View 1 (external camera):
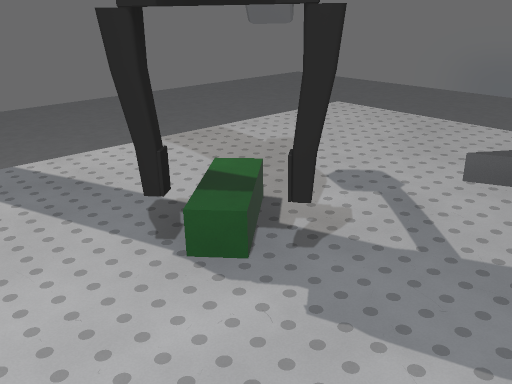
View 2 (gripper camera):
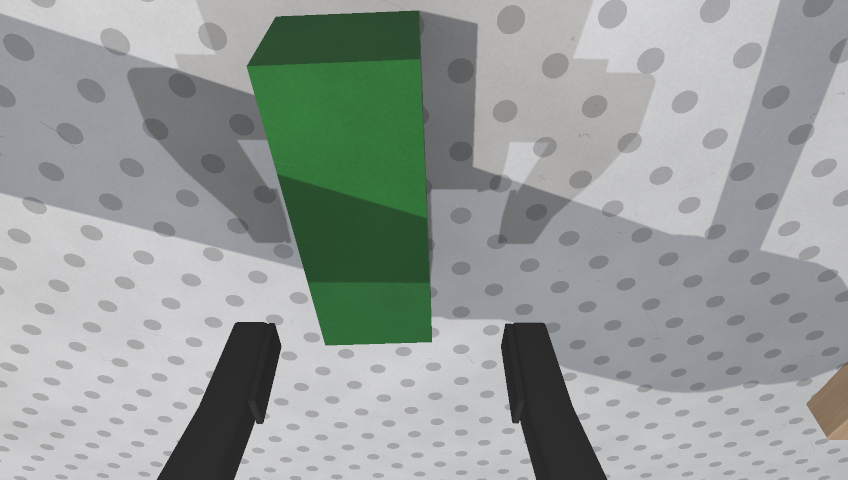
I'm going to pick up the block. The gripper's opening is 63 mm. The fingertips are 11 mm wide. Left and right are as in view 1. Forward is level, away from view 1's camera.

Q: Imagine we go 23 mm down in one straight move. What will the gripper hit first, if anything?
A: Nothing
